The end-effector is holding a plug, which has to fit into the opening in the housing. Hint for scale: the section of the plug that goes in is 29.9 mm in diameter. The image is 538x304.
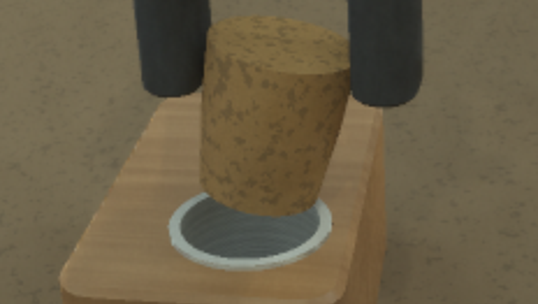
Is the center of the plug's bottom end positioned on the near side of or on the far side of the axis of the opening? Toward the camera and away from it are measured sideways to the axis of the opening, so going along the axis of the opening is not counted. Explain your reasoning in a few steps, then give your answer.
Leading end at (258, 186), opening at (249, 221)
Gap along the axis ≈ 4.8 mm
Pushed straight in, it lands at (259, 205)
Its miss has a component of 15.7 px to the far side
Scale that way ≈ 2.29 px/mm
Offset = 15.7 / 2.29 = 6.9 mm
Answer: far side
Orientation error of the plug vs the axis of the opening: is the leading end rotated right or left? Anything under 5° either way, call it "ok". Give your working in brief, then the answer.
Leading end at (258, 186)
30 mm back along its center line: (280, 60)
If it were straight, that would be at (249, 59)
The difference has a component of 31.0 px right
At about 4.81 px/mm, that's 31.0 / 4.81 = 6.4 mm
Its upper end leans asin(6.4 / 30) = 12° that way, so its leading end points left
Answer: left
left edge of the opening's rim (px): (179, 226)
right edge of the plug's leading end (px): (317, 193)
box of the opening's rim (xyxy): [180, 188, 320, 259]
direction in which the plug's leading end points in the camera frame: [-0.11, 0.91, 0.40]
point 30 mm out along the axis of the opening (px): (239, 95)
